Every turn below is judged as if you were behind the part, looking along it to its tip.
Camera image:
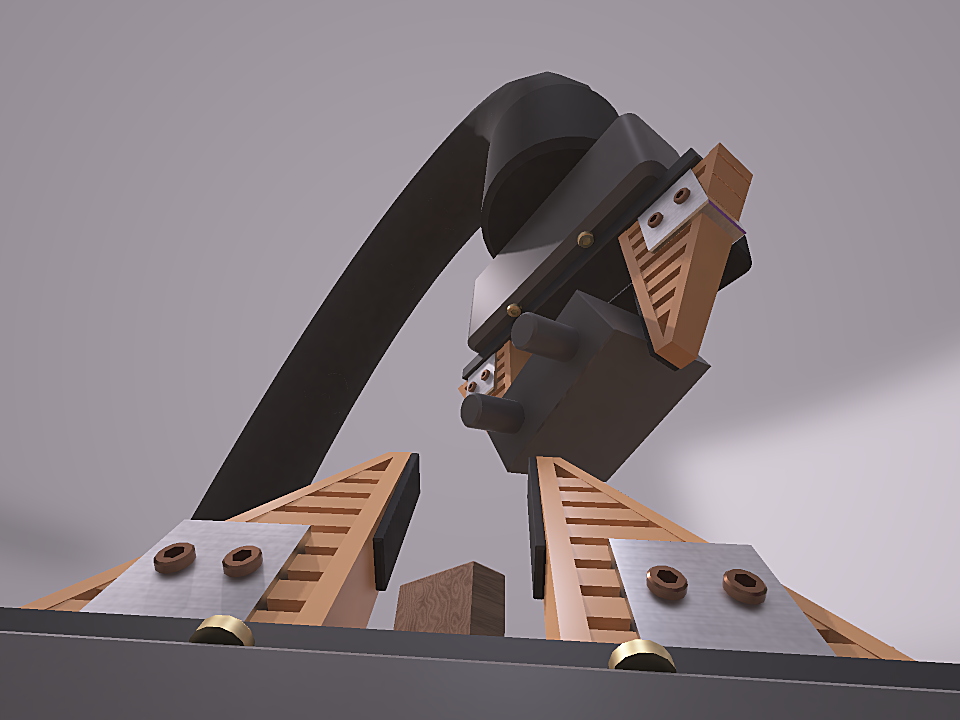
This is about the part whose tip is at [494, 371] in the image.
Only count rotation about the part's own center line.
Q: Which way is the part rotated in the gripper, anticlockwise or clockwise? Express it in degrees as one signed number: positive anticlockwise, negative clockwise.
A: -18
